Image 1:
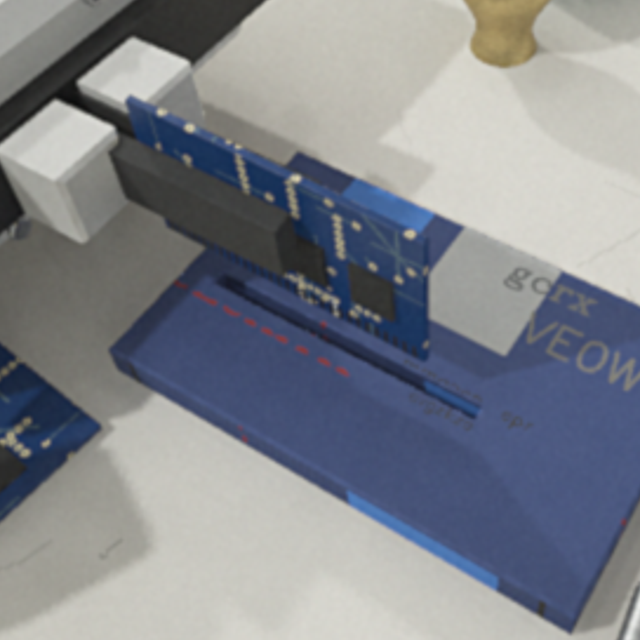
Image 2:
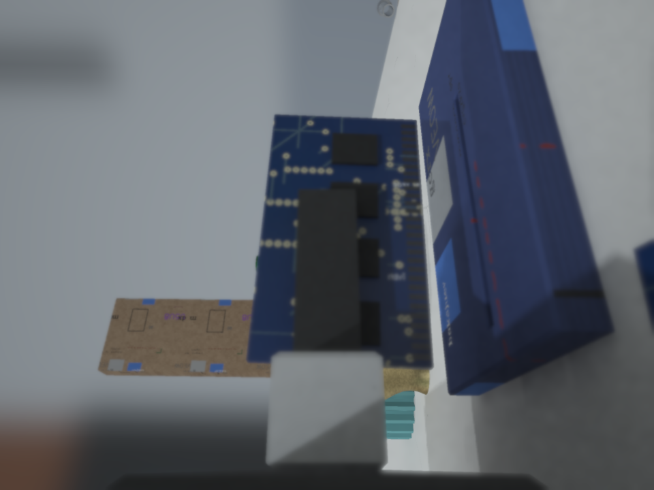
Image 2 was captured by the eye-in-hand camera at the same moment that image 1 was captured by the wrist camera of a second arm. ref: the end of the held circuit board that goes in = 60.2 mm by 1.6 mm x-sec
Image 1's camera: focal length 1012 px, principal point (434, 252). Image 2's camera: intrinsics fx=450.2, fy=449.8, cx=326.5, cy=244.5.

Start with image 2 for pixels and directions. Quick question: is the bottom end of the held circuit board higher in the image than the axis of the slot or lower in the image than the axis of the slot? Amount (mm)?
Lower, 7.5 mm

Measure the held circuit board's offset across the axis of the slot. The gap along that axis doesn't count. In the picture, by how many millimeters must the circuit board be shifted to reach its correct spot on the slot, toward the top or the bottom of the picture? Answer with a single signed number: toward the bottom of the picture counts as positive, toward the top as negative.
-7.5 mm

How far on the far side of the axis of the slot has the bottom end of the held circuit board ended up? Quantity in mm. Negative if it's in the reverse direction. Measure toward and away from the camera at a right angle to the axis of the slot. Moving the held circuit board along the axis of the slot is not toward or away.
-5.9

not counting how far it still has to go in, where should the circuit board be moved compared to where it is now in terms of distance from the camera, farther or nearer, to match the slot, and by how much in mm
farther, 5.9 mm
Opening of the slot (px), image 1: (342, 341)
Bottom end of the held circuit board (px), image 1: (291, 289)
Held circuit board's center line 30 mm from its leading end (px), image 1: (271, 184)
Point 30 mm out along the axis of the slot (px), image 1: (327, 244)
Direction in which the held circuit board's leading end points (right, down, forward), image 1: [0.00, 0.61, 0.79]
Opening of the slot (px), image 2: (470, 195)
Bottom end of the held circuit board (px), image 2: (423, 228)
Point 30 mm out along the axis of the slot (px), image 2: (340, 193)
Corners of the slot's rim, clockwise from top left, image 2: (456, 91), (493, 324), (488, 328), (453, 99)
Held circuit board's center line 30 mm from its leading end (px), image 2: (286, 223)
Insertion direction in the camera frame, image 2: [1.00, 0.01, 0.00]
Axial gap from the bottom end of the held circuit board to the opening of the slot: 11.8 mm
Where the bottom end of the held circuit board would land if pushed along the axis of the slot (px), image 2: (477, 229)
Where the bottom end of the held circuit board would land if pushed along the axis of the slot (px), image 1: (299, 325)

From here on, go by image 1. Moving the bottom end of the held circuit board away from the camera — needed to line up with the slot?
No

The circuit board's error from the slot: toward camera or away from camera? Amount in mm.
Away from camera, 5.7 mm.
